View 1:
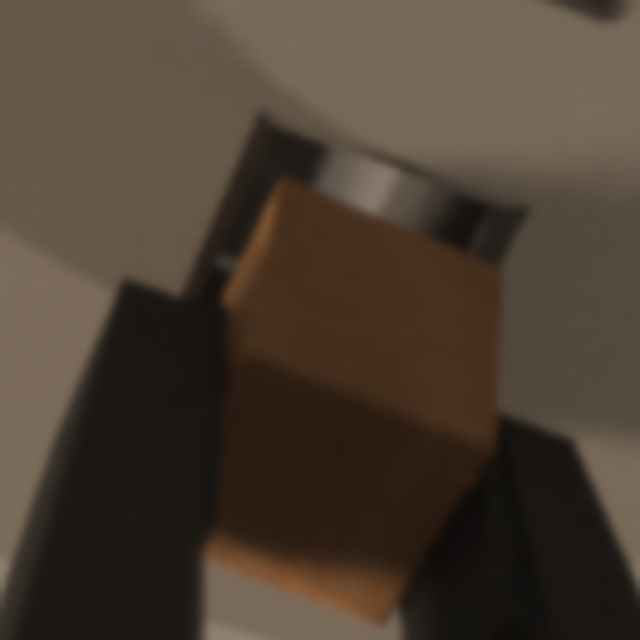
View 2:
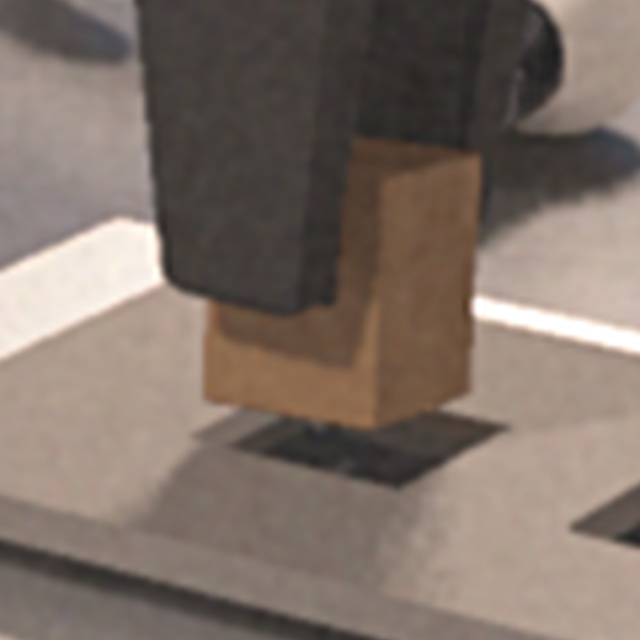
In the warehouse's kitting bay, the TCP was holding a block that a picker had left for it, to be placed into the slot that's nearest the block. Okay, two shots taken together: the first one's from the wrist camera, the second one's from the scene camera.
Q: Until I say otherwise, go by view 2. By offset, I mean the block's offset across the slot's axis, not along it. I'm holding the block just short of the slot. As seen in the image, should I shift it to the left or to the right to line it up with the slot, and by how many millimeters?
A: To the right, 1 mm
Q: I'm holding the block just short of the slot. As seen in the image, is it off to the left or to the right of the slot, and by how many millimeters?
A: To the left, 1 mm
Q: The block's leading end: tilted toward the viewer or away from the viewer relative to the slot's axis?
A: toward
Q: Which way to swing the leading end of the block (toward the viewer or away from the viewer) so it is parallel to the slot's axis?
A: away
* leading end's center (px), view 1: [346, 310]
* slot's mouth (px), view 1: [342, 276]
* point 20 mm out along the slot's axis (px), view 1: [346, 414]
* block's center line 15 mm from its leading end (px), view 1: [328, 421]
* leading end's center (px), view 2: [337, 400]
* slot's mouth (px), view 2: [349, 431]
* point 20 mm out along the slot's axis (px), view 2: [361, 233]
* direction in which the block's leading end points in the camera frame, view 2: [0.00, 0.98, 0.19]
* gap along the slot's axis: 3 mm
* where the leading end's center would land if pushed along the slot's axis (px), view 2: [335, 431]
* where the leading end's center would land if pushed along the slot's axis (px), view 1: [345, 290]
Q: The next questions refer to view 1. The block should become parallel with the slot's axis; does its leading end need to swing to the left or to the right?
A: left
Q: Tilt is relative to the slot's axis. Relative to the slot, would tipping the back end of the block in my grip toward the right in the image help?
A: Yes
